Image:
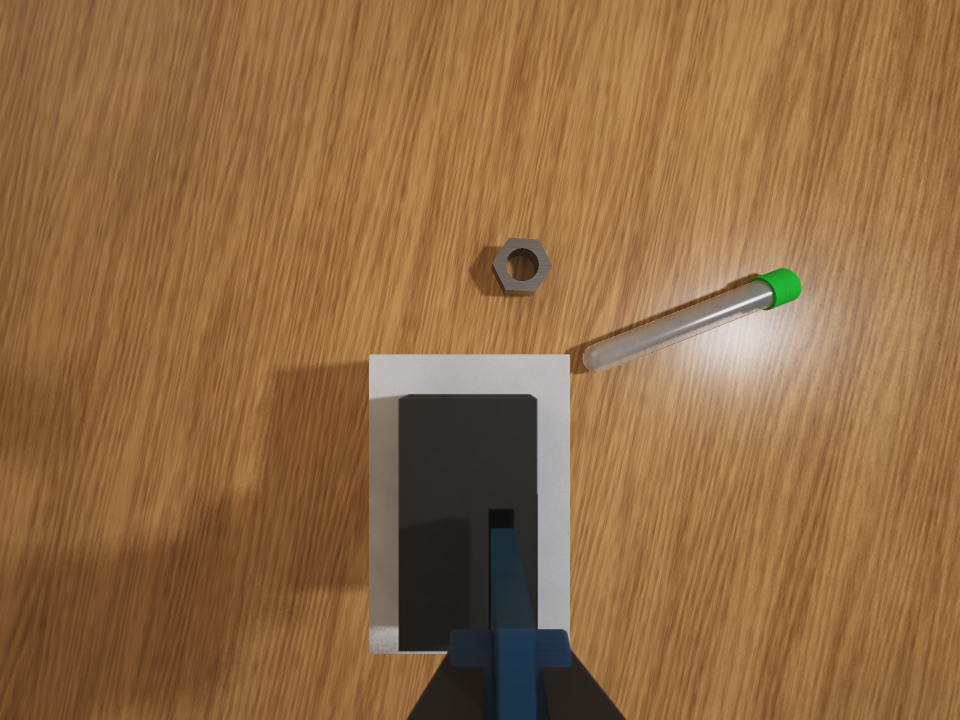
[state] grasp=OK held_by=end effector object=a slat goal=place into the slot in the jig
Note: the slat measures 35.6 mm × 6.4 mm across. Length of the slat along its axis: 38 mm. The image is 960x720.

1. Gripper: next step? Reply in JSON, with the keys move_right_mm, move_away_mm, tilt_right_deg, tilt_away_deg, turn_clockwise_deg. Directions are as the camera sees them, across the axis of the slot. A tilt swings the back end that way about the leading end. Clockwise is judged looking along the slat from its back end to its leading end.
{"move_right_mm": 0.1, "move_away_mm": 0.4, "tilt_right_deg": 0, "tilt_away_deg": 0, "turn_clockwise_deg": 0}

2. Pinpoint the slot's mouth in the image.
(500, 571)

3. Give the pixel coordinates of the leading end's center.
(502, 594)

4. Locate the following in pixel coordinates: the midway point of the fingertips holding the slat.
(508, 647)

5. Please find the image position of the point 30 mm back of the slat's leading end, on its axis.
(512, 692)

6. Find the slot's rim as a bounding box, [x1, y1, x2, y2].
[488, 509, 513, 632]

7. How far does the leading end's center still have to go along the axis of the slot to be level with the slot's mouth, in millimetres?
12 mm

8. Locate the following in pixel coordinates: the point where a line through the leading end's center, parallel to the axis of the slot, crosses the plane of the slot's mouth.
(500, 569)

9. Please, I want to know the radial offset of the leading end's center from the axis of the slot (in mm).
0 mm
